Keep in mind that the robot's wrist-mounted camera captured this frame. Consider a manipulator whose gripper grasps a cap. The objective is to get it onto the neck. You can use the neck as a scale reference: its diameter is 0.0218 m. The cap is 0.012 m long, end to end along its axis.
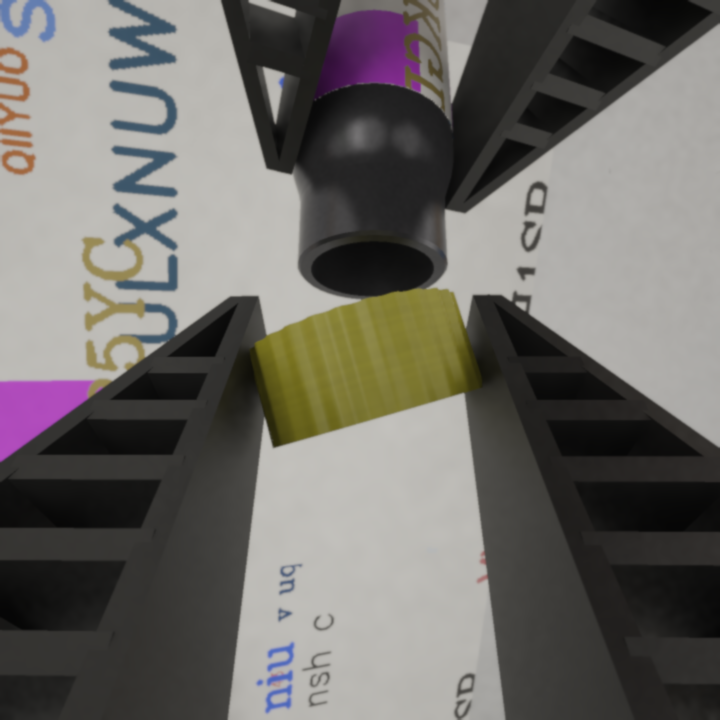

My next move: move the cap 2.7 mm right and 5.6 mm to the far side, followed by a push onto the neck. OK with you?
Not yet. Swing the cap's tail end 16° left and 9° to the near side, pivoting on its leading end. Then make that move, and push it straight on.
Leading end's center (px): (352, 327)
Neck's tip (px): (372, 272)
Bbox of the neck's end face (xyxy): [300, 235, 444, 300]
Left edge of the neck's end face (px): (300, 272)
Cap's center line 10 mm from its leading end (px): (374, 402)
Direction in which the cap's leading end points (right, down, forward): [-0.28, -0.95, 0.14]
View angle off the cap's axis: 79°
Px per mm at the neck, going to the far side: 3.1
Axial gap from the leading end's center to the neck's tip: 10.6 mm
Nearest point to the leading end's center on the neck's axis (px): (372, 341)
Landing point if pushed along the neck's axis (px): (352, 253)
